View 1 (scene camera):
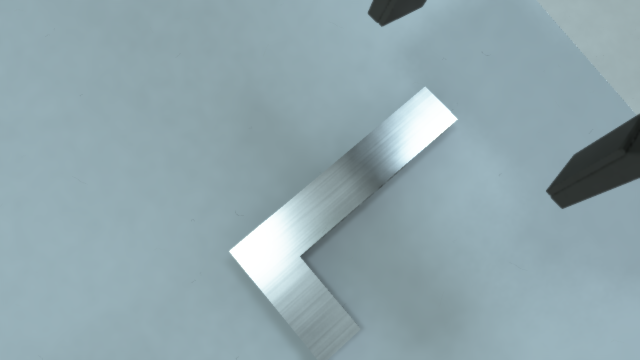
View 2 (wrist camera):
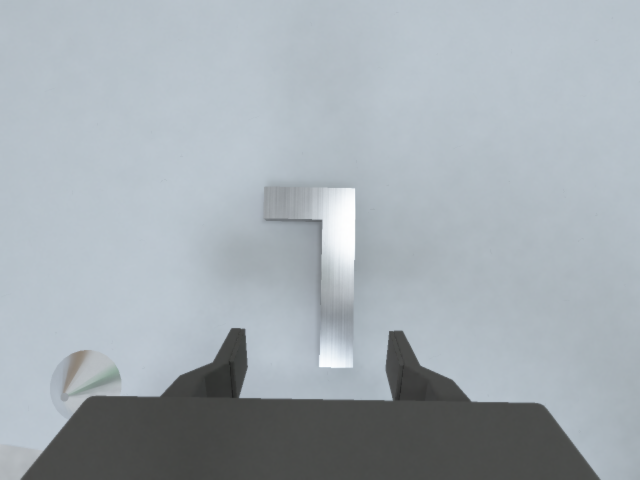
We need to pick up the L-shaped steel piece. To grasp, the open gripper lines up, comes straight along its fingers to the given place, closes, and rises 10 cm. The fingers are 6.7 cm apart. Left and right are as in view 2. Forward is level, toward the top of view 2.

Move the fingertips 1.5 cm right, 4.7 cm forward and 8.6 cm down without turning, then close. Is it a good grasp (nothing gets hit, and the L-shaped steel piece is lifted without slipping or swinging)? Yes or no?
Yes
